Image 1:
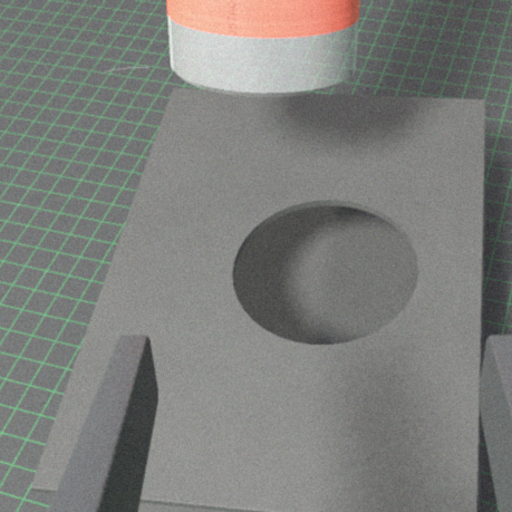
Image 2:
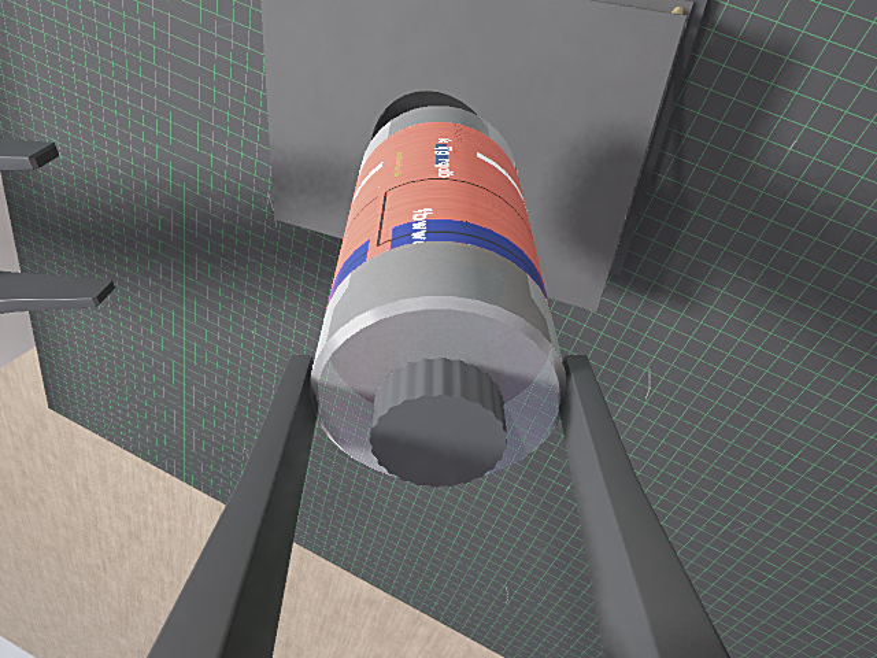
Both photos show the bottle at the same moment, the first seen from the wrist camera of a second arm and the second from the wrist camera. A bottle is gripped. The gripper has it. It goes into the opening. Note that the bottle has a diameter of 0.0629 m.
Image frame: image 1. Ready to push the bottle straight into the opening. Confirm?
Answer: No. Tilt the bottle's tail end 7° left and 21° towards the camera, pivoting on its leading end. Move the bottle 14 mm right and 33 mm towards the camera. Then push it straight in.
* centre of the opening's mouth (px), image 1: (325, 267)
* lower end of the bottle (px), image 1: (264, 69)
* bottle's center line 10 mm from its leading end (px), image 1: (264, 39)
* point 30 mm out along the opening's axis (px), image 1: (320, 214)
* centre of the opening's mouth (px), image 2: (432, 162)
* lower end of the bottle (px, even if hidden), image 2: (438, 182)
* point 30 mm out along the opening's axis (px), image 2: (409, 182)
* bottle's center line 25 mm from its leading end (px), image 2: (438, 211)
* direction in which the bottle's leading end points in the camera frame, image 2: [0.00, -0.62, 0.79]
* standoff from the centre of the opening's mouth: 70 mm
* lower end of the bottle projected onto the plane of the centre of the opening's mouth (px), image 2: (490, 135)
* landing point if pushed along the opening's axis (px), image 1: (283, 209)
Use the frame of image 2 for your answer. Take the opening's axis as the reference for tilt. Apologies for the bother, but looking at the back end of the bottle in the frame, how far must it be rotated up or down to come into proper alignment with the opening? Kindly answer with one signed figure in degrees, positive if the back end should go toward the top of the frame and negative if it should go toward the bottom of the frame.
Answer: +5°
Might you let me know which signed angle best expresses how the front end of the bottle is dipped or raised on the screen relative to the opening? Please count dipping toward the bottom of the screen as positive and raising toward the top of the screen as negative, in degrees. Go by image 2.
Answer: -5°
